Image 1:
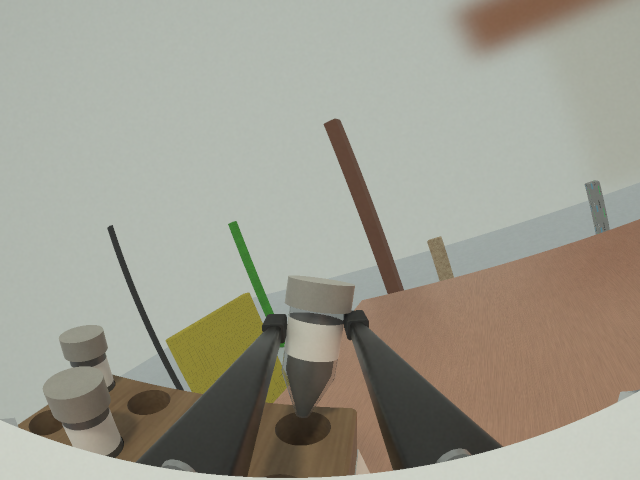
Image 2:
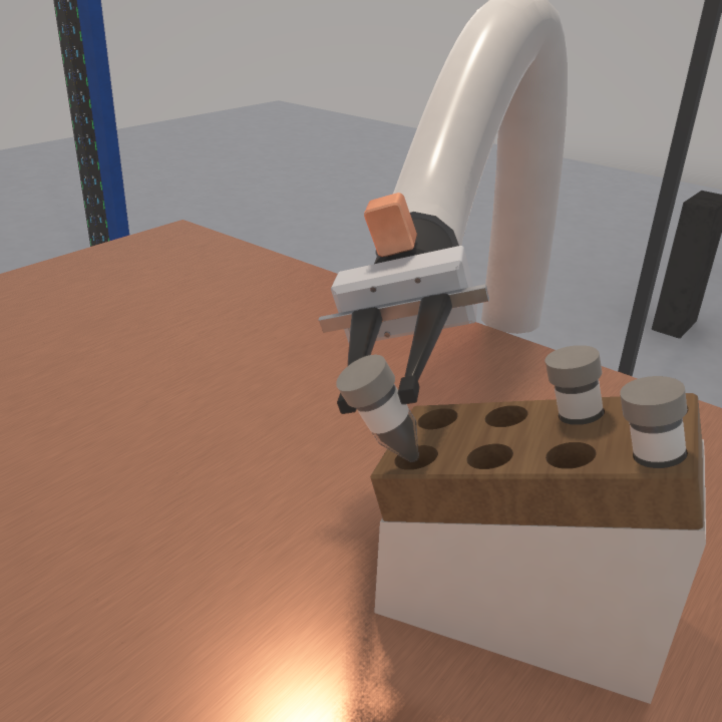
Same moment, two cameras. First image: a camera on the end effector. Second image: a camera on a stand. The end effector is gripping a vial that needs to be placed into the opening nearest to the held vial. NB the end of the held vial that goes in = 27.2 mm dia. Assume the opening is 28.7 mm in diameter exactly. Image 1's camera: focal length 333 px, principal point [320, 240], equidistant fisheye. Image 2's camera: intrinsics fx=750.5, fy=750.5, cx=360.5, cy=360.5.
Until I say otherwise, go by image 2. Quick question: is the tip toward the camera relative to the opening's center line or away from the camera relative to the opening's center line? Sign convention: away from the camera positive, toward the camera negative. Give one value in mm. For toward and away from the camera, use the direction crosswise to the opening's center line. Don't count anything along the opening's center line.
-6.3
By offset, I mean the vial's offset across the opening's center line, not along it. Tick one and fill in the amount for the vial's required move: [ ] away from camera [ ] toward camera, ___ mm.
Away from camera, 6.3 mm
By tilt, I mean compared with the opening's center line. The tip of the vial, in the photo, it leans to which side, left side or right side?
right
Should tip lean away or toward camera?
toward
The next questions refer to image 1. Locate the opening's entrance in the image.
[302, 427]
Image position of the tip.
[302, 415]
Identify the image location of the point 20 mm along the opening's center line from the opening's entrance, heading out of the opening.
[299, 396]
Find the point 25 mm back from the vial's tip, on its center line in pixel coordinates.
[308, 372]
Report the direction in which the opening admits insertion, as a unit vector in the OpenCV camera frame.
[0.06, 0.99, 0.14]
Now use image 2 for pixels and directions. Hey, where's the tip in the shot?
[413, 458]
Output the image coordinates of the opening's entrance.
[416, 457]
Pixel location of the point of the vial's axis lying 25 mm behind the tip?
[396, 430]
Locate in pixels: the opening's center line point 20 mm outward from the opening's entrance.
[409, 430]
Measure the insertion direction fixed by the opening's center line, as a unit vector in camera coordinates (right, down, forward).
[0.25, 0.89, 0.37]
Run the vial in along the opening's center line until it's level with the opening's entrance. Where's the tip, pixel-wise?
[414, 462]
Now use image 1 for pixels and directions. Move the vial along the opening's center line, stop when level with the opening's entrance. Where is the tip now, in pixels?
[302, 419]
